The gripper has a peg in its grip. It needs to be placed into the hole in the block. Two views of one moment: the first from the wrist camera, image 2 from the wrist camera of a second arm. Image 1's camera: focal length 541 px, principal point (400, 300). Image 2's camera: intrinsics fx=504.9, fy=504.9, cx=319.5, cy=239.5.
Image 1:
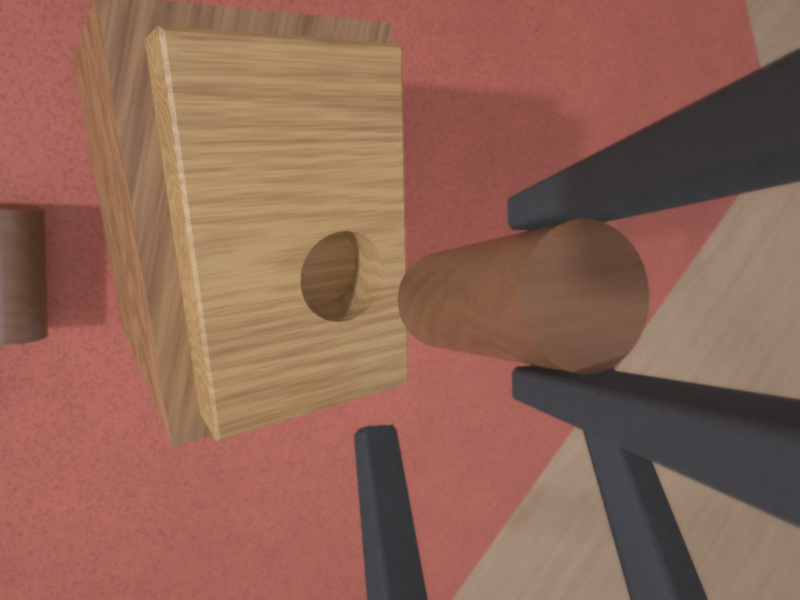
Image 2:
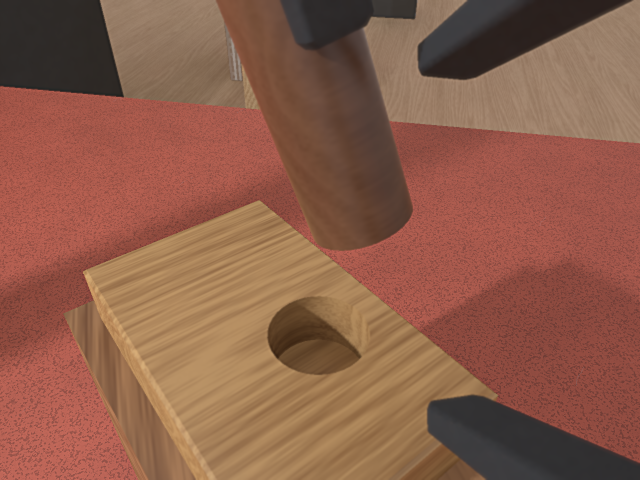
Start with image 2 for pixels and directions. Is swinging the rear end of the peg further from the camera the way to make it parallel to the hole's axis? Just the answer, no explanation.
no
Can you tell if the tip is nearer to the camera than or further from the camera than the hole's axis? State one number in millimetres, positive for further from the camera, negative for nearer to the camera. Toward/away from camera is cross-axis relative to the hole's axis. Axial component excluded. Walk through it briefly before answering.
Image 2: tip at (361, 219), hole at (318, 332)
Image 1: tip at (442, 300), hole at (343, 277)
Let g be the gap along the axis, d the offset away from image 2's camera, and s the offset to the right in image 2
s ≈ 9.6 mm
In image 2 it looks 25.7 mm out along the axis: 0.66 g + 0.75 d - 0.04 s = 25.7
In image 1 it looks -5.2 mm across the axis (down is positive): -0.99 d + 0.17 s = -5.2
Solving: g = 31.7 mm, d = 6.9 mm
Final answer: 6.9
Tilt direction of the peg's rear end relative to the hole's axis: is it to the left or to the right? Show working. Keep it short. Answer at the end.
Tip at (361, 219)
30 mm back along its center line: (319, 96)
If it were straight, that would be at (369, 93)
The difference has a component of 50.2 px to the left
At about 5.06 px/mm, that's 50.2 / 5.06 = 9.9 mm
Its rear end leans asin(9.9 / 30) = 19° that way, so its tip points to the right
Final answer: left
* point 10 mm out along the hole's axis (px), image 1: (360, 284)
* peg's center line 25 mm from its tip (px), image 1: (491, 298)
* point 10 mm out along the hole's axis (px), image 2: (318, 305)
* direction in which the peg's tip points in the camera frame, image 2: [0.32, 0.80, 0.50]
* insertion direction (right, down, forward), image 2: [0.00, 0.78, 0.62]
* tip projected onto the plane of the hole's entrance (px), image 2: (355, 314)
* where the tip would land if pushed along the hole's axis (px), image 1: (379, 274)
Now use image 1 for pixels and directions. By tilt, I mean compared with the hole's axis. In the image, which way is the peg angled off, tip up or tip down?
Tip down
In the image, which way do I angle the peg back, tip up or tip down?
Tip up
